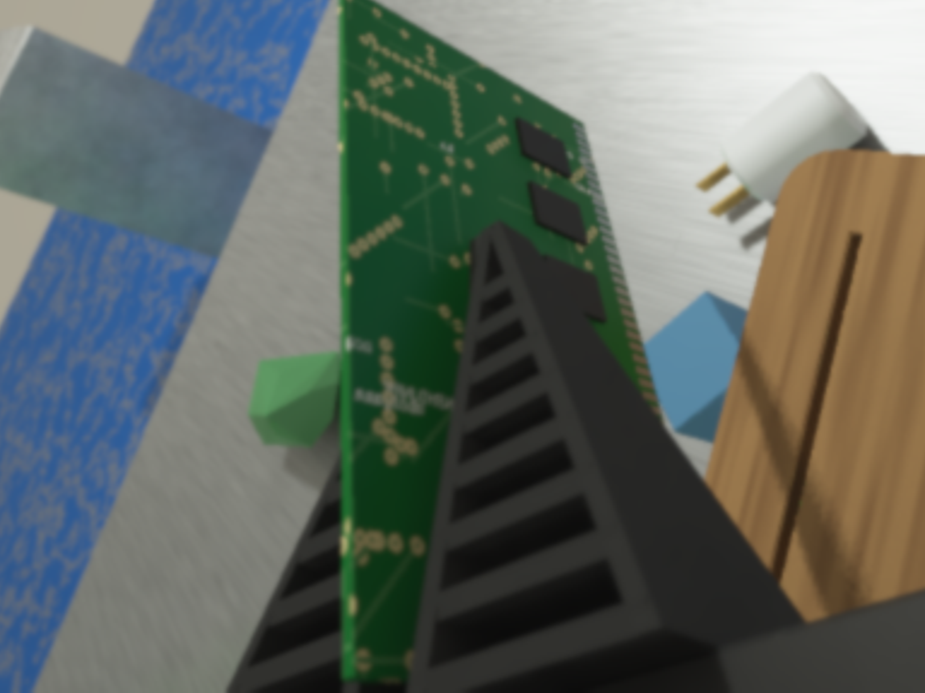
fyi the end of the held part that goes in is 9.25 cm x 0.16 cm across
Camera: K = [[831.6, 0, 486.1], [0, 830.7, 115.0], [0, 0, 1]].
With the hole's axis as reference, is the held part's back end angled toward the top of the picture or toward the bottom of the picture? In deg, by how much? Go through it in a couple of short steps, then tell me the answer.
Leading end at (638, 339)
50 mm back along its center line: (394, 246)
If it were straight, that would be at (394, 246)
The difference has a component of 0.0 px toward the top of the picture
At about 7.99 px/mm, that's 0.0 / 7.99 = 0.0 mm
Its back end leans asin(0.0 / 50) = 0° that way
=> 0°

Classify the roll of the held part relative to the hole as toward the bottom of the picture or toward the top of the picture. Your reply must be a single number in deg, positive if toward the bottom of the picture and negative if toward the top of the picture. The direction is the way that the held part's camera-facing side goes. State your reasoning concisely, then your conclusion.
Across its leading end, its midline runs from (583, 134) to (723, 659)
Matched to the hole, that would run from (710, 90) to (555, 627)
So it's rolled about 38° toward the top of the picture
=> -38

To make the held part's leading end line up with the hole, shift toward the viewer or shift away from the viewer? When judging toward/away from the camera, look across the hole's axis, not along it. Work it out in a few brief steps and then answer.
Leading end at (638, 339), hole at (791, 509)
Gap along the axis ≈ 28.2 mm
Pushed straight in, it lands at (735, 376)
Its miss has a component of 80.9 px away from the viewer
Scale that way ≈ 5.44 px/mm
Offset = 80.9 / 5.44 = 14.9 mm
=> Toward
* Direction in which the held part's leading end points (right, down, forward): [0.72, 0.39, 0.57]
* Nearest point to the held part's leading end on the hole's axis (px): (688, 485)
